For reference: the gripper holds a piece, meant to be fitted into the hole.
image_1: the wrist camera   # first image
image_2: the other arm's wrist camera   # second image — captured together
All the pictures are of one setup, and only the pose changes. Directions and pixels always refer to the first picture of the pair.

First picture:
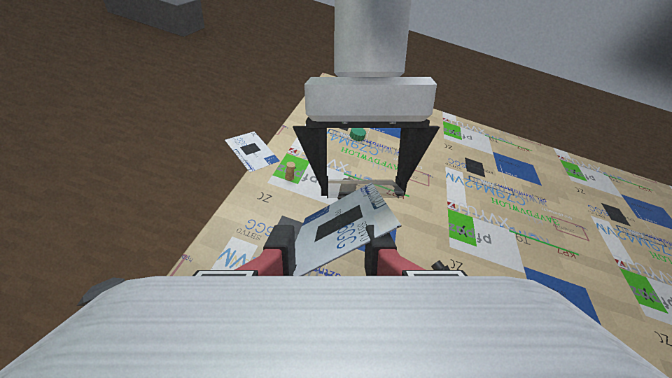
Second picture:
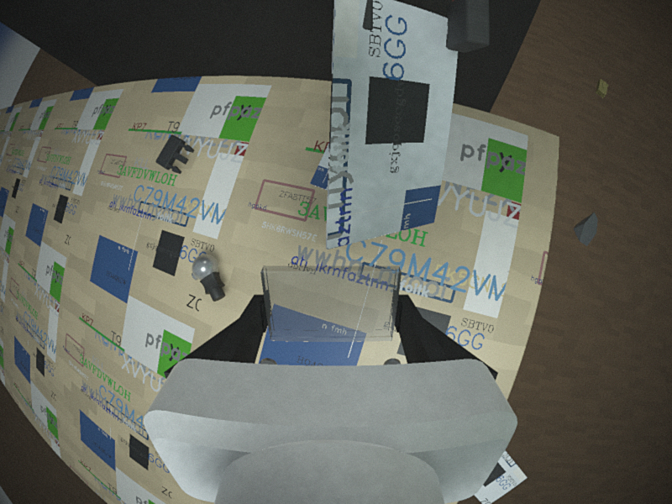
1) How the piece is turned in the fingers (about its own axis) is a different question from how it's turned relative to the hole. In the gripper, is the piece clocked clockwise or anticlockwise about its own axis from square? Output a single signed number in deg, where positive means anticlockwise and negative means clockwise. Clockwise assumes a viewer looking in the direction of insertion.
30
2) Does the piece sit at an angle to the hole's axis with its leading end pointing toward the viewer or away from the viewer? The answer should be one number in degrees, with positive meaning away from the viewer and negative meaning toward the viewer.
4
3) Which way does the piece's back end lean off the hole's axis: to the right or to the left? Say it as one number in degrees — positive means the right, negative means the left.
-1
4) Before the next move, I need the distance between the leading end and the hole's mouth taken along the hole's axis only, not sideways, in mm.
15.7

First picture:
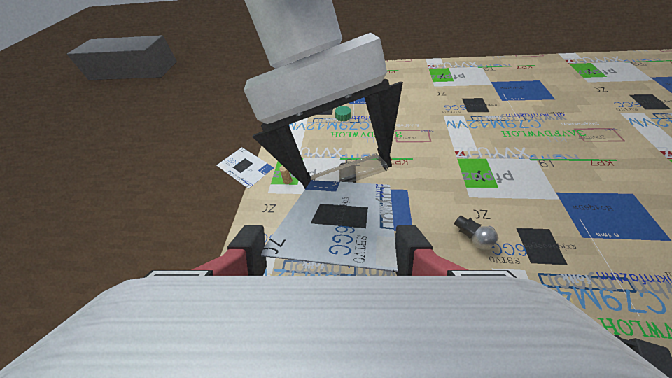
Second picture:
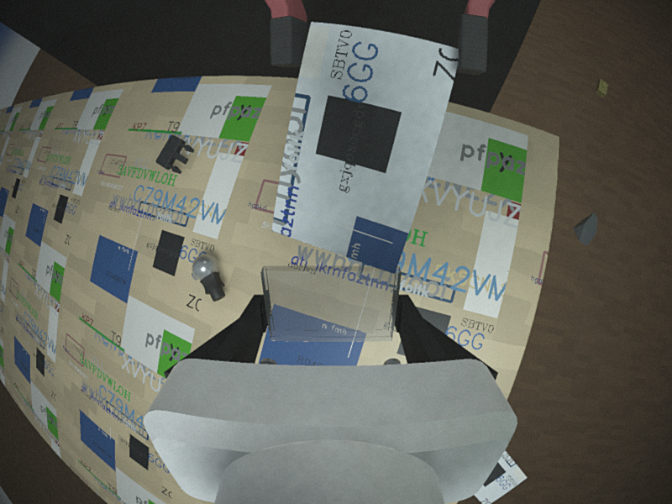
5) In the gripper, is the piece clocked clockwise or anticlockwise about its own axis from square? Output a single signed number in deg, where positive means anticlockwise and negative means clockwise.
0
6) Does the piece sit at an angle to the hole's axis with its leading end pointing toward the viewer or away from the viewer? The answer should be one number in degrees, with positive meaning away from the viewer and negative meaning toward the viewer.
0
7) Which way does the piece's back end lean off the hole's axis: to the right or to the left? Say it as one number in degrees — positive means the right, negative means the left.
-12
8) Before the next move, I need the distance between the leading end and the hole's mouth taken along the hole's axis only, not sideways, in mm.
8.1

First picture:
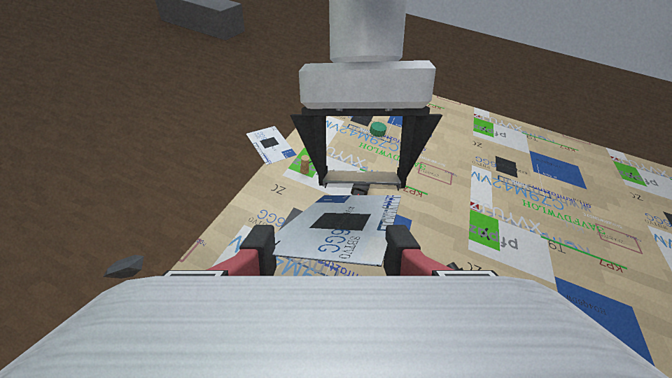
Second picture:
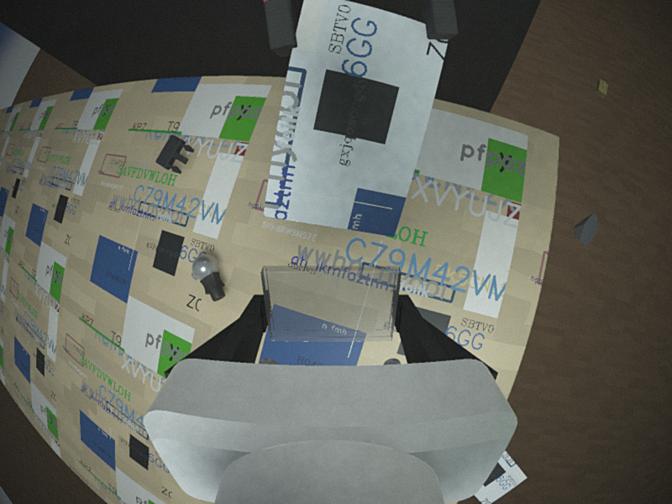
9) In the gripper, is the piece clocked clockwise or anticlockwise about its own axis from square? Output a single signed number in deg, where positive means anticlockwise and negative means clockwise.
6
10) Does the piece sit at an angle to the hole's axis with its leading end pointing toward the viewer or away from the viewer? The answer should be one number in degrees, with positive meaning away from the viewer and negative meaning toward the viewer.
0
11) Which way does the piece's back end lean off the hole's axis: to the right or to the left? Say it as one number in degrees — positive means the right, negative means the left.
-12
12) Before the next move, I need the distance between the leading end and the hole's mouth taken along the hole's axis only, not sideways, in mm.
17.4
